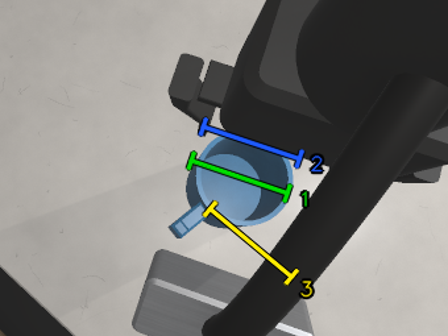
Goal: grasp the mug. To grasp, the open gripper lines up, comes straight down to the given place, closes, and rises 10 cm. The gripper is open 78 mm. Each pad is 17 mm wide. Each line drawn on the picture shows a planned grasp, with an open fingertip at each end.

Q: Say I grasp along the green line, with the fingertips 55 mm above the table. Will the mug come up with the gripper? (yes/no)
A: yes
